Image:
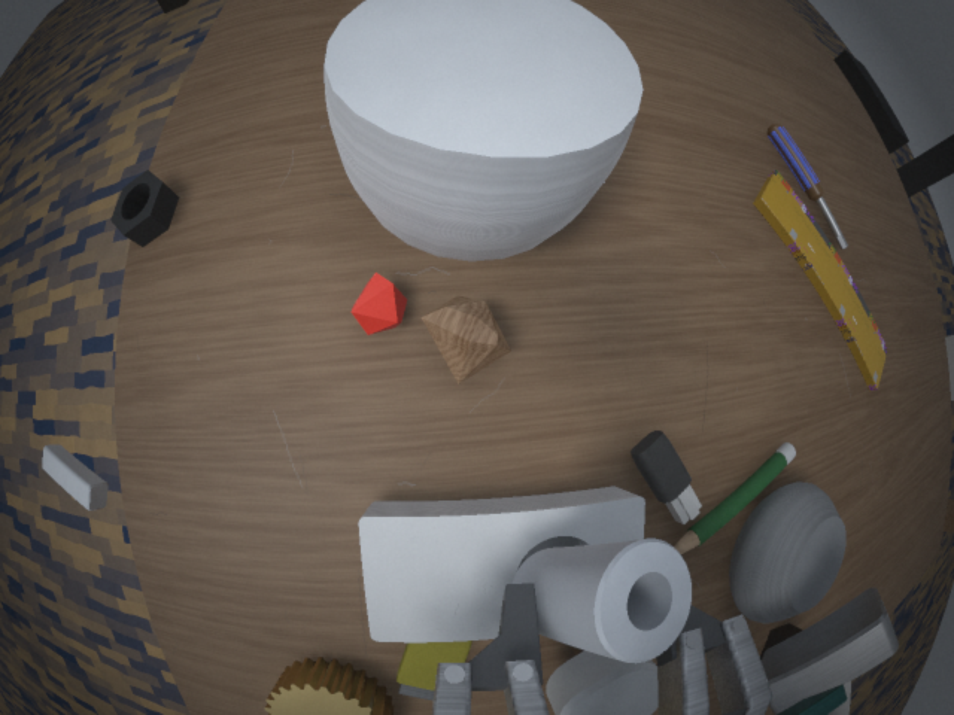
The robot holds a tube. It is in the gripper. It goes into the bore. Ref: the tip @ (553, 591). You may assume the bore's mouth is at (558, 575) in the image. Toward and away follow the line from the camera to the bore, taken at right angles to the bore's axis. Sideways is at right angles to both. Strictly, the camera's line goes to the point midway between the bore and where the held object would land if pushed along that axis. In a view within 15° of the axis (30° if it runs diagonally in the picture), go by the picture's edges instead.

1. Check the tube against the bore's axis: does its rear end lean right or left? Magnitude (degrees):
Right, 21°
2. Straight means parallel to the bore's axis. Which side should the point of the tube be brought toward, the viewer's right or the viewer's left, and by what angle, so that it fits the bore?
The viewer's right, 21°
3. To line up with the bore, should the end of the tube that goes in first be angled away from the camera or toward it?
toward
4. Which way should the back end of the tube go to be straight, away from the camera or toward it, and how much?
Away from the camera, 10 degrees.
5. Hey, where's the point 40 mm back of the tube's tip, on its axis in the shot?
(635, 600)
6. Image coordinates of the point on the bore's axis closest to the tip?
(568, 589)
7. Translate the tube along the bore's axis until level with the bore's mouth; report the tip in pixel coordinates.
(544, 577)
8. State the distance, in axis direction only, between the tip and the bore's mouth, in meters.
0.0117 m
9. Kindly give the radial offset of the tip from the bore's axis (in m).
0.0051 m
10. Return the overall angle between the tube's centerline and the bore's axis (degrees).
24°
